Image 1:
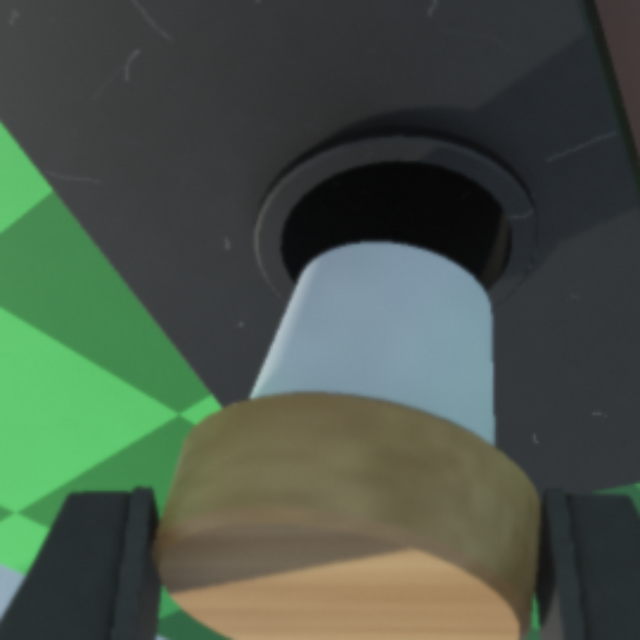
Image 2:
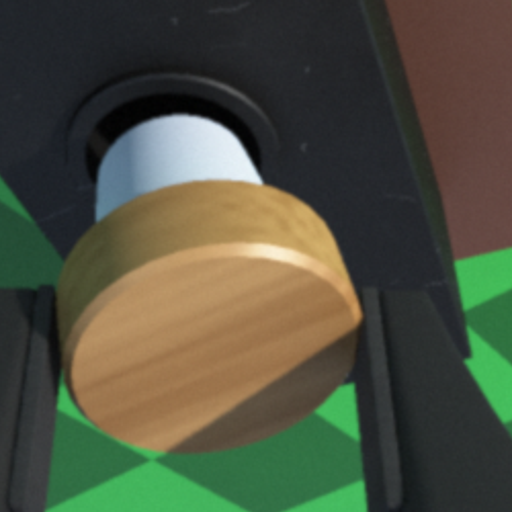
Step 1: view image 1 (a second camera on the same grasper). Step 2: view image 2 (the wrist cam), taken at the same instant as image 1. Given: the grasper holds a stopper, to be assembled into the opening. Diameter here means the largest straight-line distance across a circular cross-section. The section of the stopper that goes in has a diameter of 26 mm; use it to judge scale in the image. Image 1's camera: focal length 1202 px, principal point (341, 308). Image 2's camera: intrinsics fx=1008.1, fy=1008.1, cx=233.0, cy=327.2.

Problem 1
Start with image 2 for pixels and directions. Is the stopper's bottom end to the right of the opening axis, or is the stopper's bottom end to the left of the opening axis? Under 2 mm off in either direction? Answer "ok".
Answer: ok

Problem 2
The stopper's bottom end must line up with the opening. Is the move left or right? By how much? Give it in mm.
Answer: Left, 0.2 mm

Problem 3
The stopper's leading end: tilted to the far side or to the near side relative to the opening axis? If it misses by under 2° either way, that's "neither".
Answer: Far side

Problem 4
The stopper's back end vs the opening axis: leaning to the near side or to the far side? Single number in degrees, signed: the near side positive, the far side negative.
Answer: 7

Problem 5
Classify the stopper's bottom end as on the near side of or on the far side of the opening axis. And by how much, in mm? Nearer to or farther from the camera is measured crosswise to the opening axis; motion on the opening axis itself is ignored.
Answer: Near side, 2.6 mm
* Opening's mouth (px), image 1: (396, 248)
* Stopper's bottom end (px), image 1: (393, 305)
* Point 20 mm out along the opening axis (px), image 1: (400, 387)
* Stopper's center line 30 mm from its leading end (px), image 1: (347, 551)
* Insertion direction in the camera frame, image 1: [0.01, -0.74, 0.67]
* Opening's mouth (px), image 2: (173, 163)
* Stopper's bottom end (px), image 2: (174, 180)
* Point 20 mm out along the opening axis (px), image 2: (169, 263)
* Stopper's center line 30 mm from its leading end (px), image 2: (208, 329)
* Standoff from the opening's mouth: 6.3 mm
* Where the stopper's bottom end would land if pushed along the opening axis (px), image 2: (175, 149)
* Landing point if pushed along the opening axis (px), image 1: (392, 264)
